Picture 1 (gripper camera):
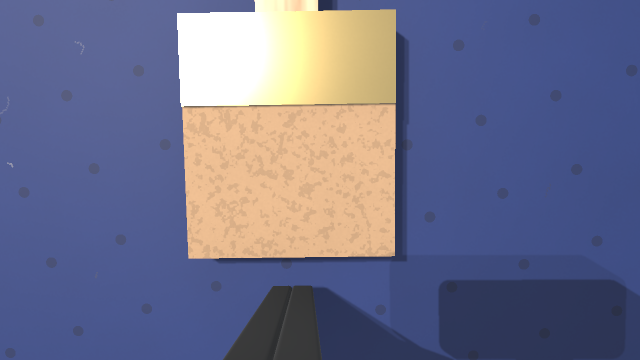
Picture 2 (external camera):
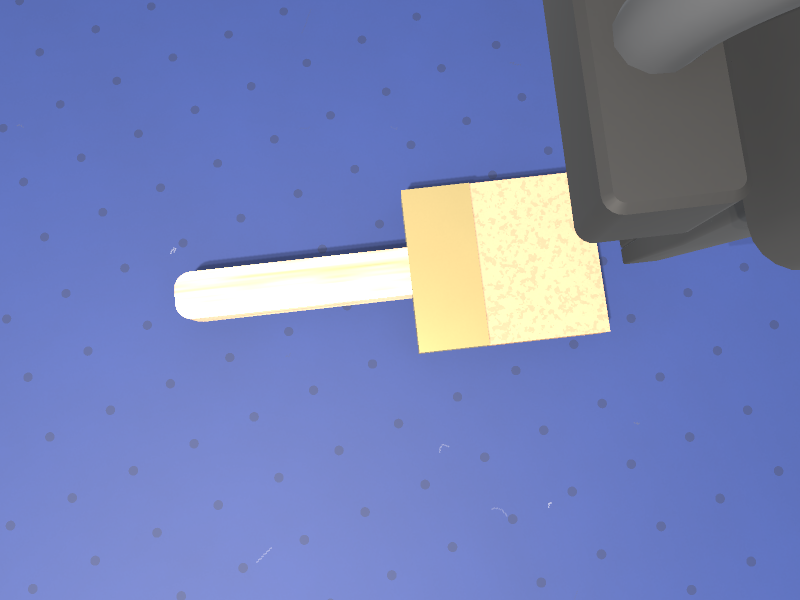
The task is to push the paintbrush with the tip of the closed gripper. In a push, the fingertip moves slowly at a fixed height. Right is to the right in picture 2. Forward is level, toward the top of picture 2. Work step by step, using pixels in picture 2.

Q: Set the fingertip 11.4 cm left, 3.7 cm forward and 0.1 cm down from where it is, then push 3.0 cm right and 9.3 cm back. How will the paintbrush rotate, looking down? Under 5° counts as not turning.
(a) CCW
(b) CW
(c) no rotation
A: Center of mass: (434, 270)
Path: (340, 156) to (418, 395)
Looking along the push, its line passes 2.1 cm right of the center of mass.
Pushing on the right turns it counterclockwise.
Answer: a
